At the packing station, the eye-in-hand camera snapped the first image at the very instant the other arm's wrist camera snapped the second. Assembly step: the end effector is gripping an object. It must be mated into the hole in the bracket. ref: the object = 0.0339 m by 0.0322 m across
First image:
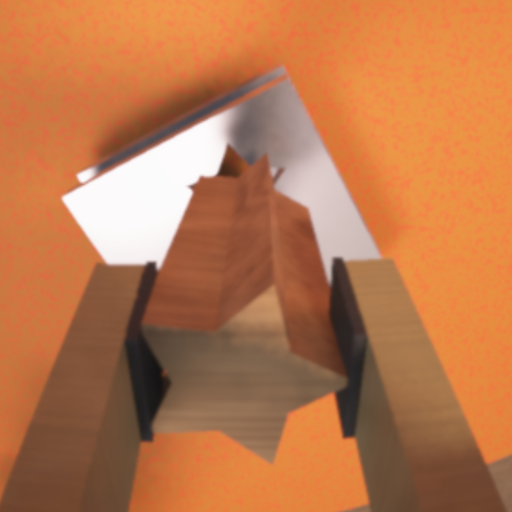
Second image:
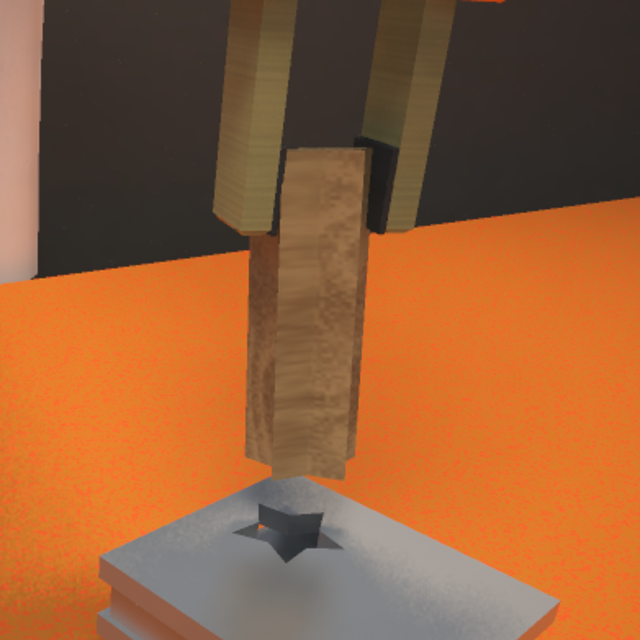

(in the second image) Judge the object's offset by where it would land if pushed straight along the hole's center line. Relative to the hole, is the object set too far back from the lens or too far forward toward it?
Too far back from the lens, 5.3 mm.
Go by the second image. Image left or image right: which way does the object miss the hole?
Image right
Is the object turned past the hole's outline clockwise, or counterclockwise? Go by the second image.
clockwise
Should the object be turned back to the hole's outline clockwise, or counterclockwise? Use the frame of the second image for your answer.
counterclockwise
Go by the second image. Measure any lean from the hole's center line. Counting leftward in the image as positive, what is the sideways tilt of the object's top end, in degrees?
5°
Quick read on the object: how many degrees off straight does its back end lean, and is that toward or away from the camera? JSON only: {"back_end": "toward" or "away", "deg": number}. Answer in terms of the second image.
{"back_end": "away", "deg": 6}
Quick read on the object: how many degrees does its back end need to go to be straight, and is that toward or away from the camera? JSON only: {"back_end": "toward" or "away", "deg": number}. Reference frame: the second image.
{"back_end": "toward", "deg": 6}
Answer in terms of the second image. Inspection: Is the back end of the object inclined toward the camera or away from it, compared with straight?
The back end is inclined 6° away from the camera.
